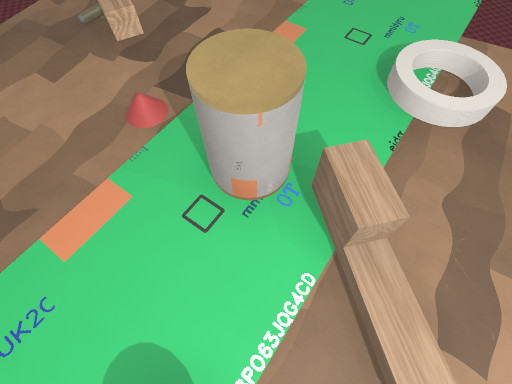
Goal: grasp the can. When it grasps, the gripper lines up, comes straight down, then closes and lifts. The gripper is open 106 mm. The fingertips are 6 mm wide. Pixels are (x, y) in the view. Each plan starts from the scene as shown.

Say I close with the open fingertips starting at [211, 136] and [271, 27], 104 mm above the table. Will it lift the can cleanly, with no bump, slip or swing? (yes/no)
yes

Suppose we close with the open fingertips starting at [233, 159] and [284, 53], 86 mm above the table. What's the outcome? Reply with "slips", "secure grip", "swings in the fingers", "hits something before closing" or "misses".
secure grip

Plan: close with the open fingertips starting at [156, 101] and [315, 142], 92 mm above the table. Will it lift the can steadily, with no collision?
No
